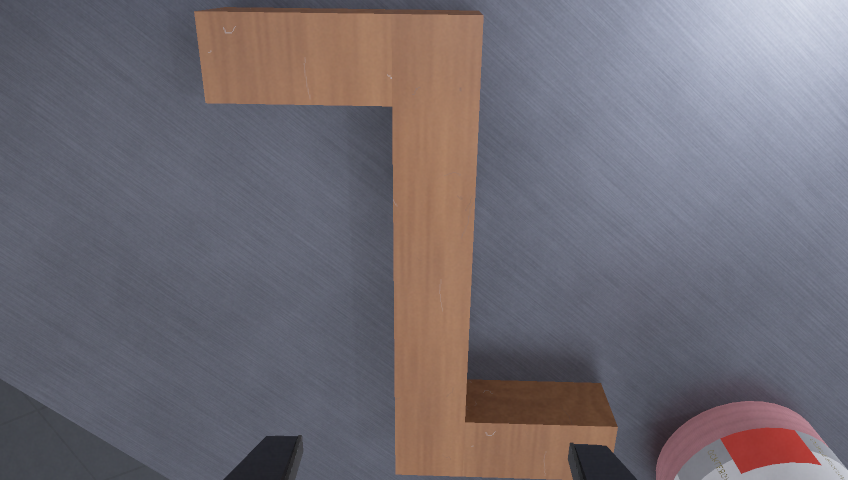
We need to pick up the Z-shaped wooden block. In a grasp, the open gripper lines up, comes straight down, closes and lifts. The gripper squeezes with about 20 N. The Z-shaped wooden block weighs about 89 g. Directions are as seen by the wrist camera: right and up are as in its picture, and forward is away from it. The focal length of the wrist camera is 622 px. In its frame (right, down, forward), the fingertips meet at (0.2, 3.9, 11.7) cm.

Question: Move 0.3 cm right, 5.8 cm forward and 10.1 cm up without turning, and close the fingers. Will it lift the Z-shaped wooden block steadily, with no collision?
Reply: No

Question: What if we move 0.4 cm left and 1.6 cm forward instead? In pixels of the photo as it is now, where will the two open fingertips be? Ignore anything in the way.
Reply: (297, 418) and (531, 425)

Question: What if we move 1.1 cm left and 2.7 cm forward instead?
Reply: (279, 404) and (494, 410)

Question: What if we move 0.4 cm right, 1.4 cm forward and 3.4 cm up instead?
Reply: (335, 263) and (573, 268)

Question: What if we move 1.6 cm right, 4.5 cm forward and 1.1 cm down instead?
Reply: (398, 427) and (590, 432)

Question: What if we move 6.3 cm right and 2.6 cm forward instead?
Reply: (599, 406) and (819, 412)
